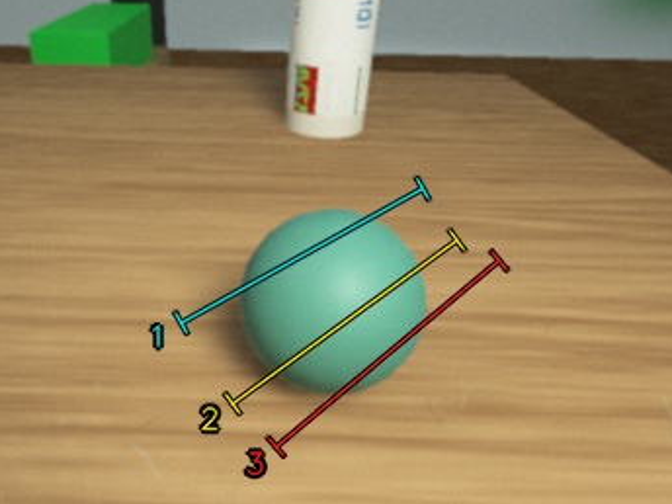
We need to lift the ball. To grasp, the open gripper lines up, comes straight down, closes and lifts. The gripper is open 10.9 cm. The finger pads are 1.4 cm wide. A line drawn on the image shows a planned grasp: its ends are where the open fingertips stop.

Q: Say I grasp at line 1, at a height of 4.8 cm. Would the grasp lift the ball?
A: No.
